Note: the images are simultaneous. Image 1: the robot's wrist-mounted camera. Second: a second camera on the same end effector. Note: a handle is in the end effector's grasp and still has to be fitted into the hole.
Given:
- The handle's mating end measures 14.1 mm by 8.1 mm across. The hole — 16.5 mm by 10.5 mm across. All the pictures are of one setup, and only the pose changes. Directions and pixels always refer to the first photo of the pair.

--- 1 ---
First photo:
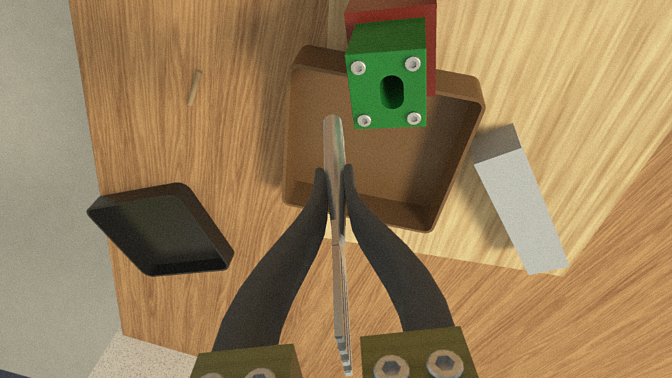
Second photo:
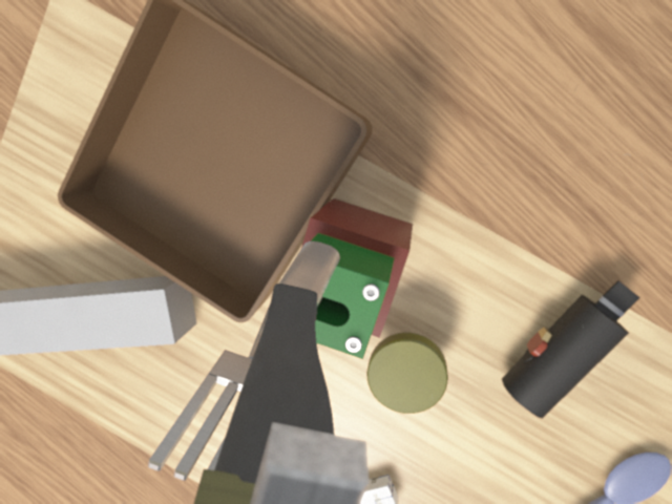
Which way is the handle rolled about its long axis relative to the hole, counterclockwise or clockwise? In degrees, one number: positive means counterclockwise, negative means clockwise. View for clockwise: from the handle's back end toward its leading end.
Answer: 0
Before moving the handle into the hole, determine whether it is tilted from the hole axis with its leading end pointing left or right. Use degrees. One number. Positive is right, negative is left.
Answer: -10

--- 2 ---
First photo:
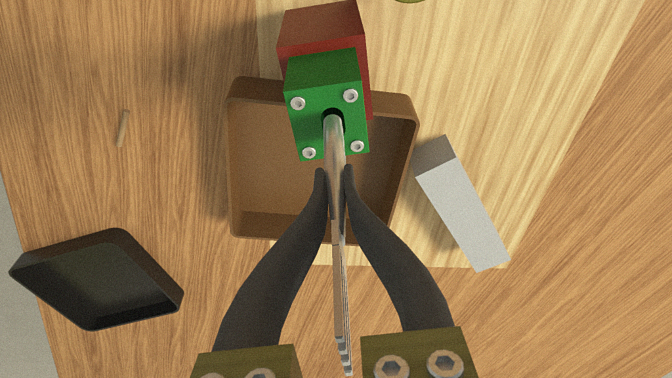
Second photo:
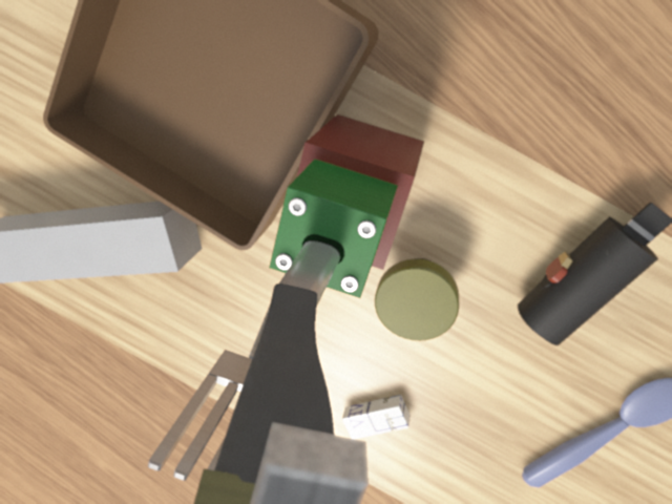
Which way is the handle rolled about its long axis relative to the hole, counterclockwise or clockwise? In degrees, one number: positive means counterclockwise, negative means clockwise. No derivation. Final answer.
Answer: 0
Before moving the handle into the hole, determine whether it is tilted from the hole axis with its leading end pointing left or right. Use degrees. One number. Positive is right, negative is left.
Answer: 0

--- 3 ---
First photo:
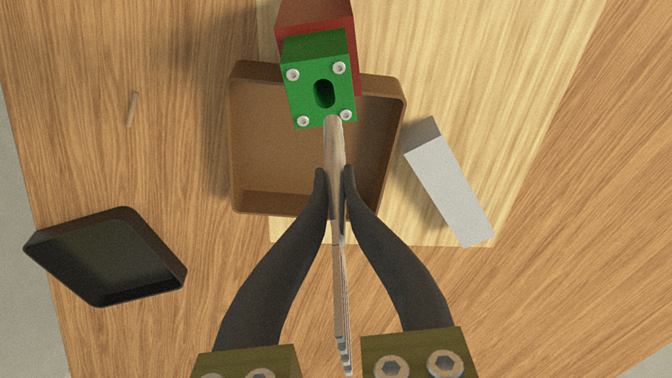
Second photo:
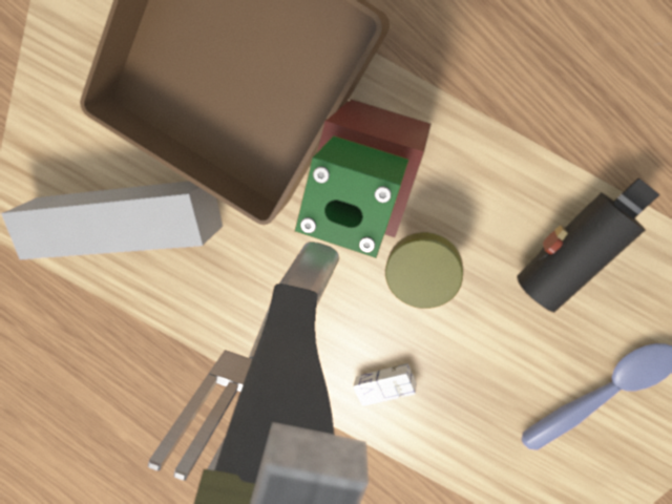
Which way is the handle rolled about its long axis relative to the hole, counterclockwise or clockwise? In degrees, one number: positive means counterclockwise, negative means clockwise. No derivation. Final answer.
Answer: 0
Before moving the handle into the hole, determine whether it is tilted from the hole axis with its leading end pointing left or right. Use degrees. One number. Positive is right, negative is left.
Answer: 0

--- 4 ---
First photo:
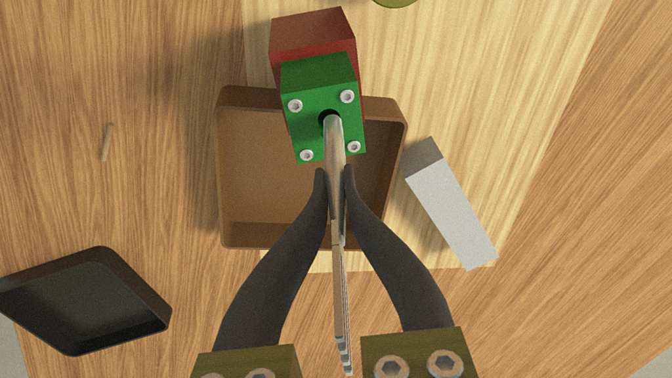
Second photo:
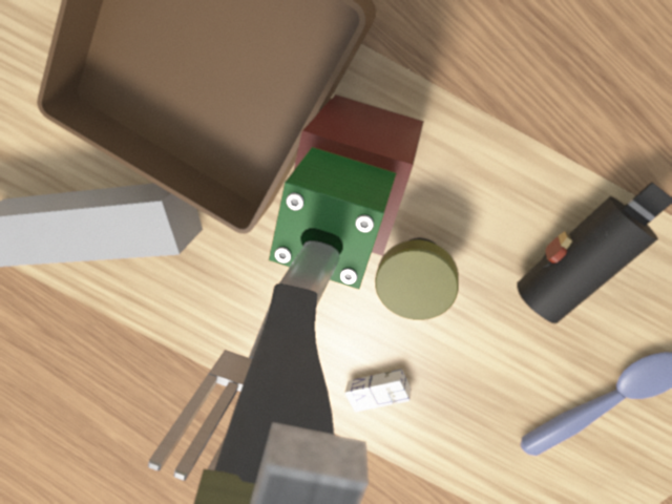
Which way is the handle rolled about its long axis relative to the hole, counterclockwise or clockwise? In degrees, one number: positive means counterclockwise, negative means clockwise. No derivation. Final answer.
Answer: 0
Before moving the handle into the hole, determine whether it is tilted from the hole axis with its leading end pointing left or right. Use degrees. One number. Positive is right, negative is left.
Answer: +4

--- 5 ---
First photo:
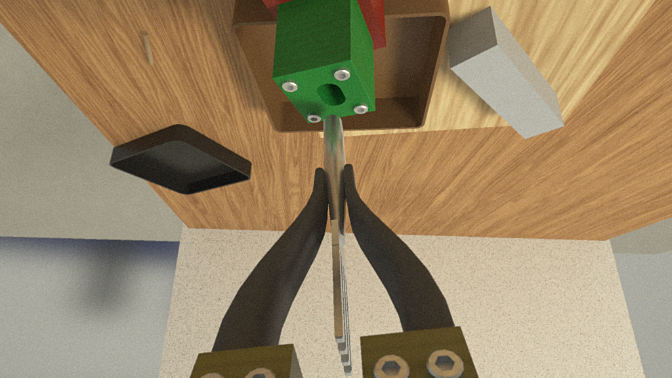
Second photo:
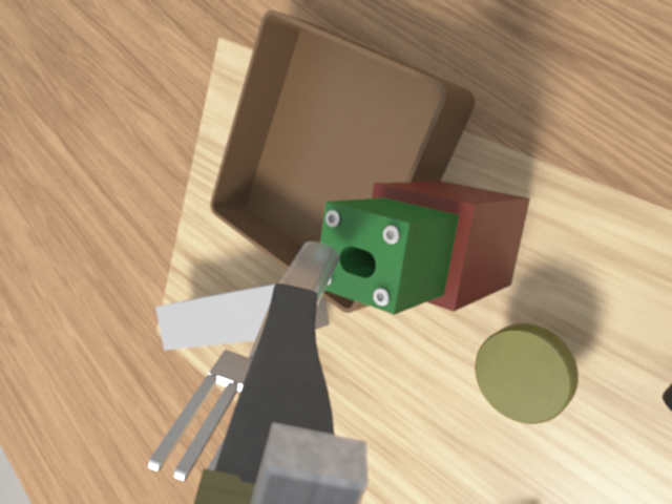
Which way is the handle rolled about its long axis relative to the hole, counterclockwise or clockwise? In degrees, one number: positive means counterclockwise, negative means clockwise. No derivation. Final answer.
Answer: -12
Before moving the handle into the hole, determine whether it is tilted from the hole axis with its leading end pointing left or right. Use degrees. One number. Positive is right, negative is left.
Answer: -2

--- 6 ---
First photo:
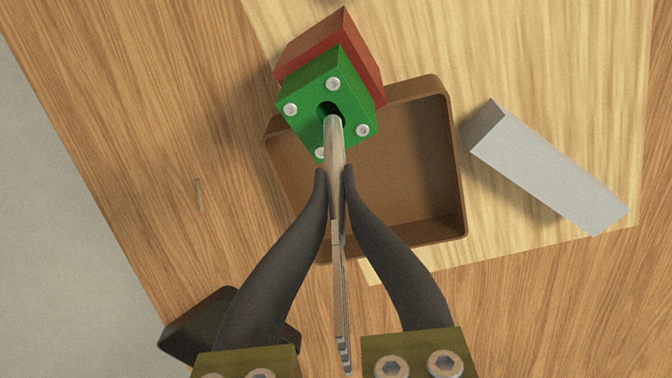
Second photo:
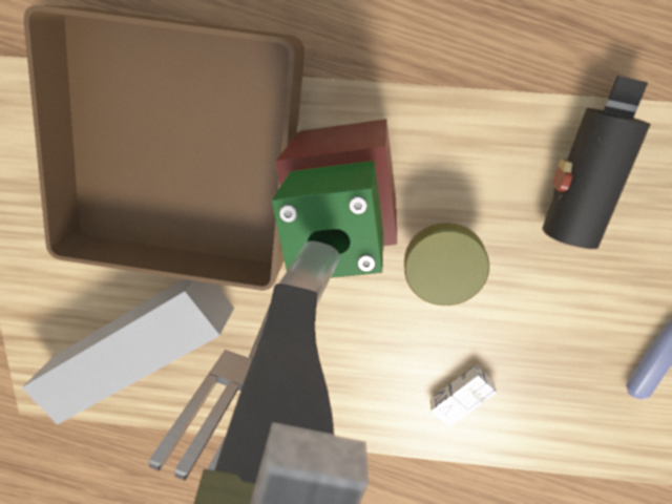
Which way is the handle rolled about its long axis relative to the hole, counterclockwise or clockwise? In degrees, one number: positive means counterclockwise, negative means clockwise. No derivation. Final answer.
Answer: -24
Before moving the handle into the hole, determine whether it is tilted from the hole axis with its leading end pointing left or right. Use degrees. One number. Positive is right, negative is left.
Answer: -4
